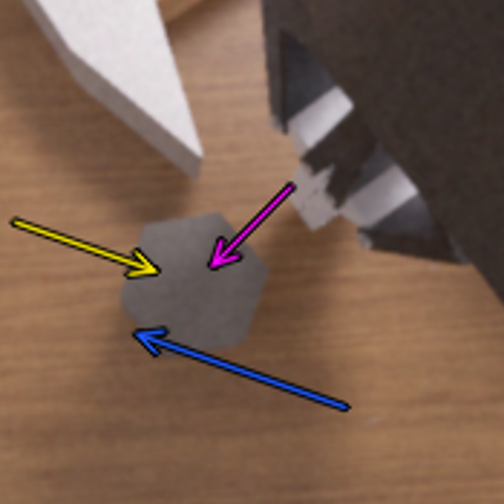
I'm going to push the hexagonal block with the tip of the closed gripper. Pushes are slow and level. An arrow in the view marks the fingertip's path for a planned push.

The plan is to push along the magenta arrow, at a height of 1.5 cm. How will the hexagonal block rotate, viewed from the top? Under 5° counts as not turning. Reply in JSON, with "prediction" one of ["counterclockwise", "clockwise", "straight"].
{"prediction": "straight"}
